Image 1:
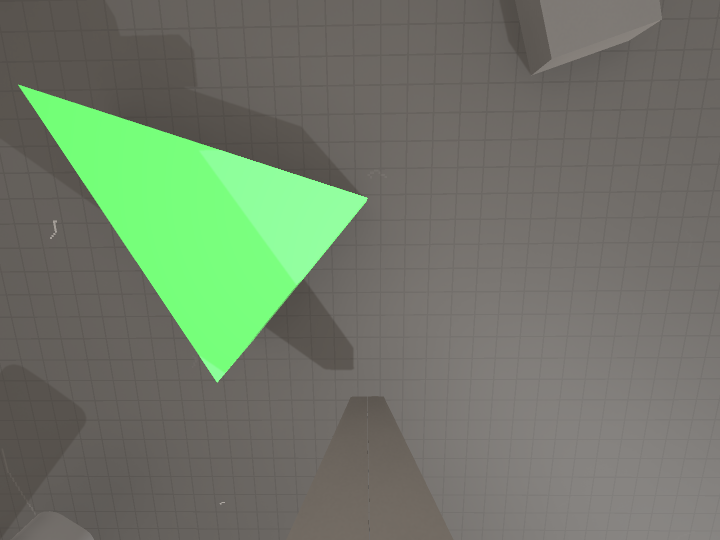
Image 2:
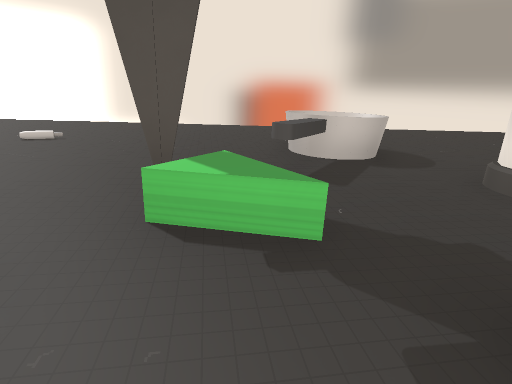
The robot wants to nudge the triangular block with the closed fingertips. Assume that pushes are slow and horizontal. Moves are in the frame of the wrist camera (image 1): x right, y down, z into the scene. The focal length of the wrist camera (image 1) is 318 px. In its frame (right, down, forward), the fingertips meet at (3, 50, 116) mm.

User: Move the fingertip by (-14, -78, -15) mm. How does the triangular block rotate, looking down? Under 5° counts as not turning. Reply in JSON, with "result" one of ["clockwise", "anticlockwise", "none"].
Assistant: {"result": "anticlockwise"}
